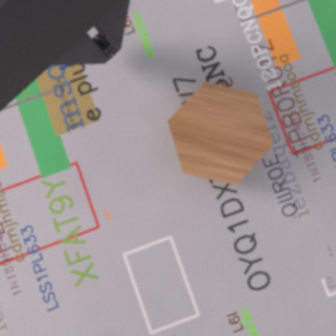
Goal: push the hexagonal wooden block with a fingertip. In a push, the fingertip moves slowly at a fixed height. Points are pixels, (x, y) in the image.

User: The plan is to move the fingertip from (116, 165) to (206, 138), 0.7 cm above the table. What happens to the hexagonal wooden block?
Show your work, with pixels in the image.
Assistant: In the image, it goes mostly right.
The center of mass is at (220, 134).
The push's line passes through the center of mass.
Pushing right, through the center of mass, slides it with almost no turn.
Answer: It slides along with almost no turn.
